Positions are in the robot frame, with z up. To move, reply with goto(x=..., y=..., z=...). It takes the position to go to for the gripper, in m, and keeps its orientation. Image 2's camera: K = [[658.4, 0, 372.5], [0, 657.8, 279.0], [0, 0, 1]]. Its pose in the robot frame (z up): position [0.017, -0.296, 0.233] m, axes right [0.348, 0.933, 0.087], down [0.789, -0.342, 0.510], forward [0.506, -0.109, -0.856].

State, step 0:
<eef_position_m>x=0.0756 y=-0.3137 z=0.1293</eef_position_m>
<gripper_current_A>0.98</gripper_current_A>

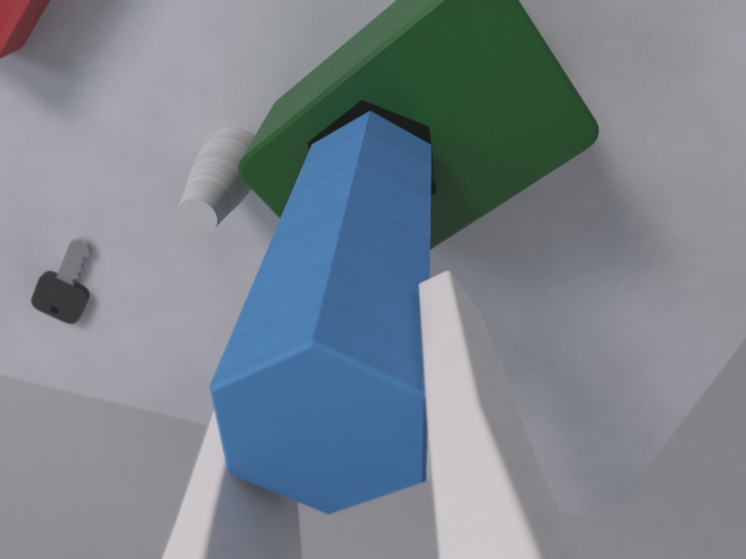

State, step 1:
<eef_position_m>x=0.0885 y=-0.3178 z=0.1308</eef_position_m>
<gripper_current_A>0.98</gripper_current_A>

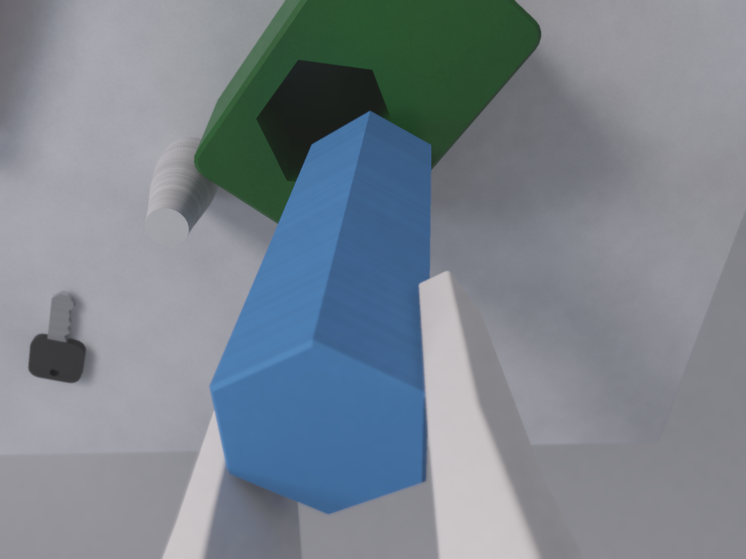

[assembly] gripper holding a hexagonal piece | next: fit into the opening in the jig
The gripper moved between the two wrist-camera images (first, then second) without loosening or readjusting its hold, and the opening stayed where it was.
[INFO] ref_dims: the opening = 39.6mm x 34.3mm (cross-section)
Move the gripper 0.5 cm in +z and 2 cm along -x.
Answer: goto(x=0.0685, y=-0.3178, z=0.1358)
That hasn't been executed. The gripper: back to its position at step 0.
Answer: goto(x=0.0756, y=-0.3137, z=0.1293)
